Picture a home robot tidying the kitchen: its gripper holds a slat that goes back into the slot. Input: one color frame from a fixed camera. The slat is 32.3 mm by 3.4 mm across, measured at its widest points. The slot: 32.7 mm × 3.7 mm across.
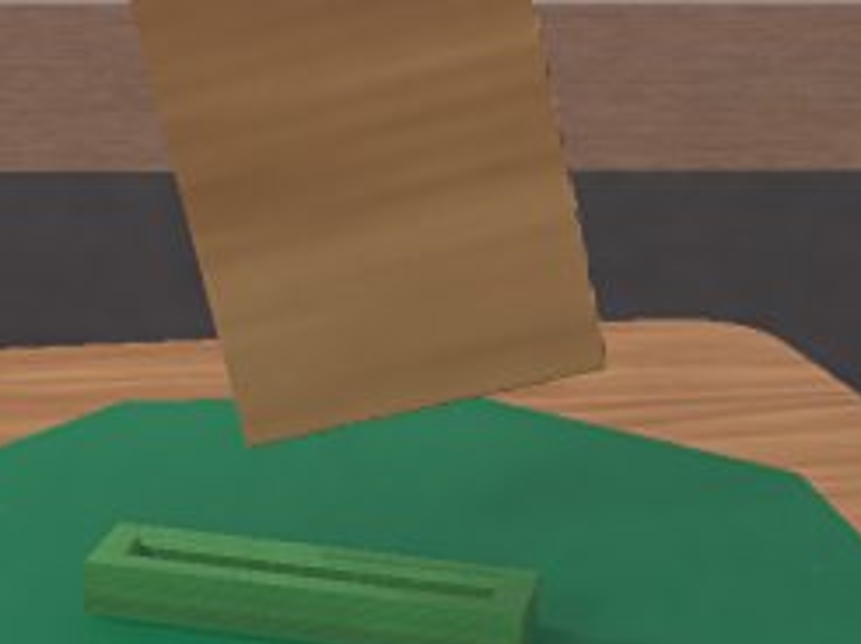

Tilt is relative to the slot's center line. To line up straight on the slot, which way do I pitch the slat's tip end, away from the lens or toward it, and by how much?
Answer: Away from the lens, 2°
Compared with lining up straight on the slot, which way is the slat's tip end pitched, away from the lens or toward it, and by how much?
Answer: Toward the lens, 2°
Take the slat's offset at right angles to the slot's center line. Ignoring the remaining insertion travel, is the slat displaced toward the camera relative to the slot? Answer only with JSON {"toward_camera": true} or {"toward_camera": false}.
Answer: {"toward_camera": false}
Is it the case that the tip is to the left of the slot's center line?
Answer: no
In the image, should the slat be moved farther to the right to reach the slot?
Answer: No
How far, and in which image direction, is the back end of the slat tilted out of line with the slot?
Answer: 17° to the left
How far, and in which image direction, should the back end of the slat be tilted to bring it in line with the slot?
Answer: 17° to the right
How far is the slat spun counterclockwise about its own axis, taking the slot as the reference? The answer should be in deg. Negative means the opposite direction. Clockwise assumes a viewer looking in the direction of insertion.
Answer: 7
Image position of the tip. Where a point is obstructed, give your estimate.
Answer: [425, 404]
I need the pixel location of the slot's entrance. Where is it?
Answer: [312, 566]
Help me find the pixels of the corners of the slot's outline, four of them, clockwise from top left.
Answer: [143, 538], [496, 581], [489, 596], [132, 552]
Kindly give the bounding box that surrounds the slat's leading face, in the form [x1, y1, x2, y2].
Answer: [247, 358, 607, 448]
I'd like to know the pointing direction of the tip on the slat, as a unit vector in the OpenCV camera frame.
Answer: [0.27, 0.88, 0.38]
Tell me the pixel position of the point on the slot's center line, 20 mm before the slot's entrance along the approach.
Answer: [323, 350]
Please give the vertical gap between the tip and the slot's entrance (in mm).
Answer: 14.0
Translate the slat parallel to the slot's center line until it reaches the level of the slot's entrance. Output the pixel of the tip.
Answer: [414, 551]
